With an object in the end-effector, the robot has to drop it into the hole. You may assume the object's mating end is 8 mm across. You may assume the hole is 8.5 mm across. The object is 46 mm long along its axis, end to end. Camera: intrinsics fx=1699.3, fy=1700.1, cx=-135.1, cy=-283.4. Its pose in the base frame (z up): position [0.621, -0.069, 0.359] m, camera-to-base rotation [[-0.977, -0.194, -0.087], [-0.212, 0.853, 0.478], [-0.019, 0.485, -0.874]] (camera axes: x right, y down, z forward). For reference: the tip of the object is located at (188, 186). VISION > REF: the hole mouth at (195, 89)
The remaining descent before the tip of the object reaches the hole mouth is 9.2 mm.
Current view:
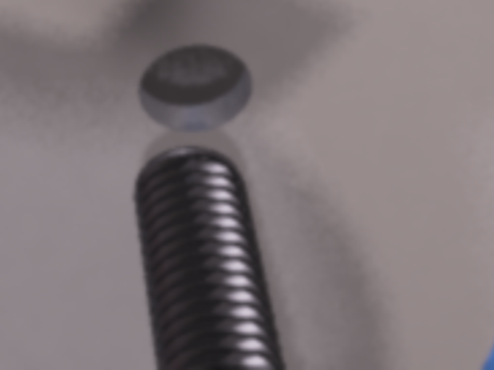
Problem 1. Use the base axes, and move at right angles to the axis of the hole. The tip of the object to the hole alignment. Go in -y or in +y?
-y
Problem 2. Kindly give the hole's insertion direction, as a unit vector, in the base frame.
[0.00, 0.00, -1.00]
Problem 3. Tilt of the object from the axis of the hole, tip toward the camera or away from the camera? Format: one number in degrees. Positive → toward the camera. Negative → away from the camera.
-2
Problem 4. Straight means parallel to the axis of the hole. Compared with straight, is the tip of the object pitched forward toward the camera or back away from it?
The tip is pitched back away from the camera.
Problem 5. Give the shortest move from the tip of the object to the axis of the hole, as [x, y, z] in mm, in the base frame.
[-1.6, -1.2, 0.0]
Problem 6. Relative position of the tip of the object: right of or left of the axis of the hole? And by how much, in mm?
1.9 mm left
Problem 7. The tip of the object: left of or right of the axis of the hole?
Left
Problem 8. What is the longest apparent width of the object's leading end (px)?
110
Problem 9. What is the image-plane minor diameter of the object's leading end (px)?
82
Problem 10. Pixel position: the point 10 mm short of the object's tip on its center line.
(207, 294)
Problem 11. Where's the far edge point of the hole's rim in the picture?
(204, 131)
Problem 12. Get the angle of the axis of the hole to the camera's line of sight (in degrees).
42
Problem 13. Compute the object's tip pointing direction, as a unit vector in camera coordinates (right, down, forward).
[0.05, -0.46, 0.89]
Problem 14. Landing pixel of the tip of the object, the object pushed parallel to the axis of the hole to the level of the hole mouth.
(170, 97)
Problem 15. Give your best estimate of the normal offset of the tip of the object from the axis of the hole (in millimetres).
2.0
